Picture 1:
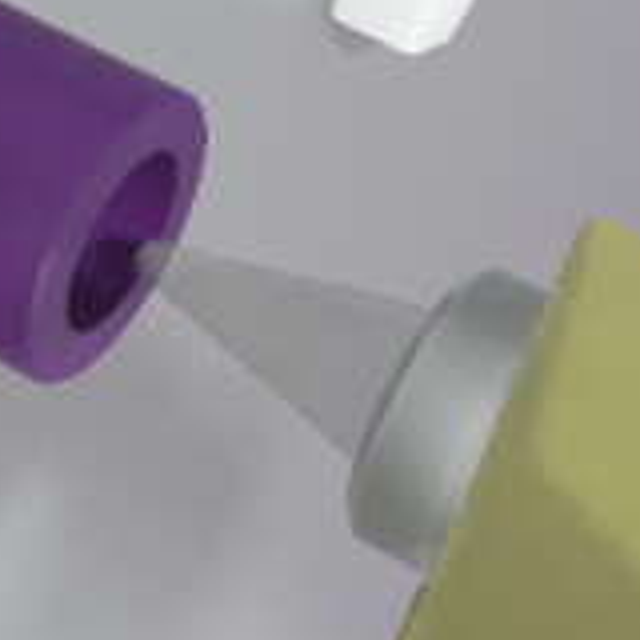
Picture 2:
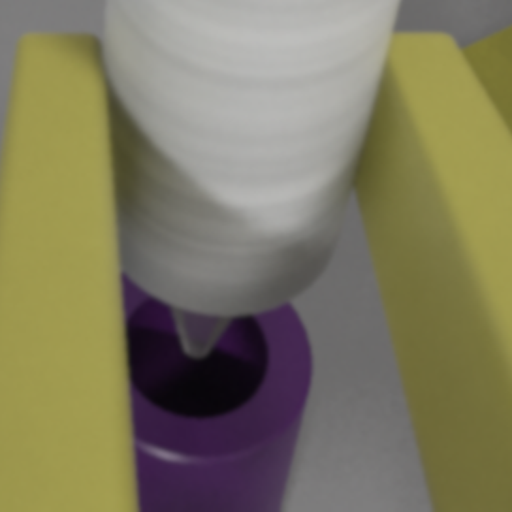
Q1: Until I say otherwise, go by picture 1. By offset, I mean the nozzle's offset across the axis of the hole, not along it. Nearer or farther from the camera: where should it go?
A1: farther
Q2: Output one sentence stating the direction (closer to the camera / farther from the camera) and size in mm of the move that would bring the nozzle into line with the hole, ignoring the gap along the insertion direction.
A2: Move it 1 mm farther from the camera.
